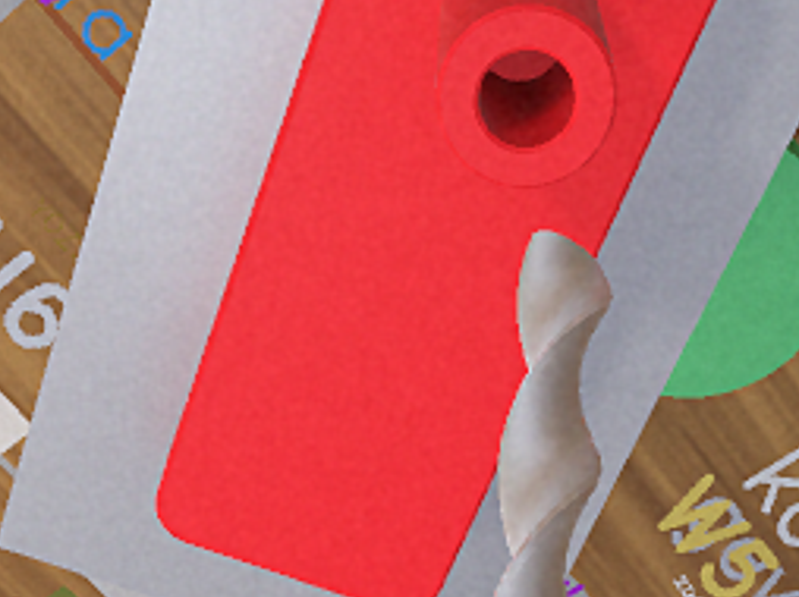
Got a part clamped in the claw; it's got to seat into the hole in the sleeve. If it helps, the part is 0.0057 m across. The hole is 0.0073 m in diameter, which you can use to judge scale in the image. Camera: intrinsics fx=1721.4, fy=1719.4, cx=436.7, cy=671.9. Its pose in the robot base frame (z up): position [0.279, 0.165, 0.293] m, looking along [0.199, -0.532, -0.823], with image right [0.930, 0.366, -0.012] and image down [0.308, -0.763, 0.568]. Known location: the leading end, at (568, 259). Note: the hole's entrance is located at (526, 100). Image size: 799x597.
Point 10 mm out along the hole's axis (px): (531, 142)
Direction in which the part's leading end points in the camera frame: [0.10, -0.79, 0.61]
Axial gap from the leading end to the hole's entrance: 30.1 mm
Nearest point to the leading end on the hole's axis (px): (542, 247)
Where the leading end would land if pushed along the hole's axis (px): (548, 111)
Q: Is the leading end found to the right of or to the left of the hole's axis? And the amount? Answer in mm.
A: Right, 1.5 mm
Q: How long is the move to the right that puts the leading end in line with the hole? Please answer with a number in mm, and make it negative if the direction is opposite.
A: -1.5
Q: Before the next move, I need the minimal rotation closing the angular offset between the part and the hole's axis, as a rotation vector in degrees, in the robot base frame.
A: [-18, -2, 0]
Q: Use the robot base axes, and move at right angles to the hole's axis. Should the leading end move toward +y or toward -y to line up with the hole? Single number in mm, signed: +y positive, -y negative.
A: 0.1
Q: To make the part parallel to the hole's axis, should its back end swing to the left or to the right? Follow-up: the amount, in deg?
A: Right, 7.8°
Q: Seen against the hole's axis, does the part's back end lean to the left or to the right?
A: Left
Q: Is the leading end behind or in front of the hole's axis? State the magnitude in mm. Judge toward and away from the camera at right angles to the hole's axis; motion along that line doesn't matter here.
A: Behind, 1.0 mm
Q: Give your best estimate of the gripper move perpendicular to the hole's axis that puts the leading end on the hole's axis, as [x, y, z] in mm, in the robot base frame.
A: [-1.8, 0.1, 0.0]
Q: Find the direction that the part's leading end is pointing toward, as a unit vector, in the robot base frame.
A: [-0.03, 0.32, -0.95]
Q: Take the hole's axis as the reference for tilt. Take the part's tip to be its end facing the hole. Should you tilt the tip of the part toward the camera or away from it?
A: away
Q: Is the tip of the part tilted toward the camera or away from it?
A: toward
